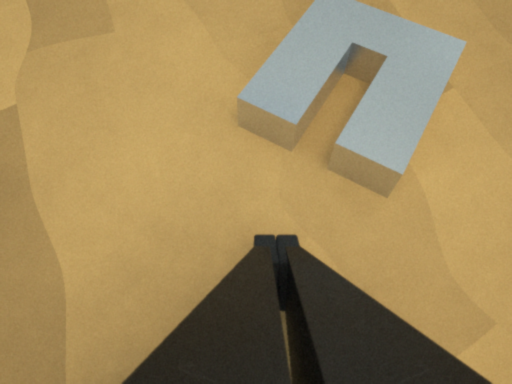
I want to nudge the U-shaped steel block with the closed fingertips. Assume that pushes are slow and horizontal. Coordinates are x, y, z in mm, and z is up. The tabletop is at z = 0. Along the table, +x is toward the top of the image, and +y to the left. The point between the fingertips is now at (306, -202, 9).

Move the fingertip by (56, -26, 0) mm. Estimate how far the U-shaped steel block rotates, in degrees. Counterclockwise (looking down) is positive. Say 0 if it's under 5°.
0
